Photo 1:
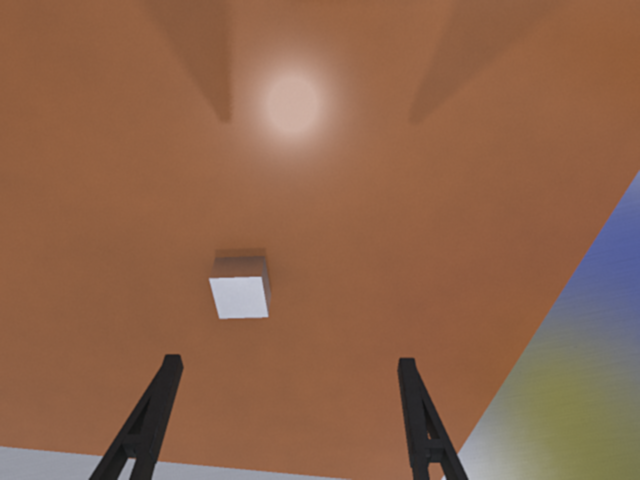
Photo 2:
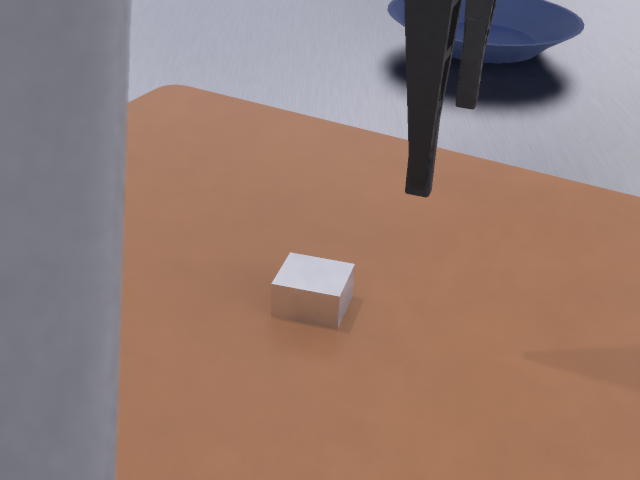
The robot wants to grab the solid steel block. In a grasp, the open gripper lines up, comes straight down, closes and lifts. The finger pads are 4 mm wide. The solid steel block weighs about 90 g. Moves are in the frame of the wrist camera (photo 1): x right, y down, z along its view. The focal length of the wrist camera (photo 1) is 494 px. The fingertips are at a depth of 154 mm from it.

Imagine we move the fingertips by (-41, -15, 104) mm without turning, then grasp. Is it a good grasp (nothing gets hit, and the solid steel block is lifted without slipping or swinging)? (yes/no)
yes

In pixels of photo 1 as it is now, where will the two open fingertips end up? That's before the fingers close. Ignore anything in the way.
(159, 282) and (287, 284)

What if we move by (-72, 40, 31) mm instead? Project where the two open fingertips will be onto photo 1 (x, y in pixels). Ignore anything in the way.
(14, 446) and (192, 449)

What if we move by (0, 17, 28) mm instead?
(204, 386) and (385, 389)

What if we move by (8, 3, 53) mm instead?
(235, 336) and (395, 339)

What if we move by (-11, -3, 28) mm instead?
(173, 333) and (355, 335)

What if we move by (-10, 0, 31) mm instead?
(178, 340) and (357, 342)

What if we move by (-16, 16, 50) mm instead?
(178, 370) and (340, 372)

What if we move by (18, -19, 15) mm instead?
(246, 295) and (443, 297)
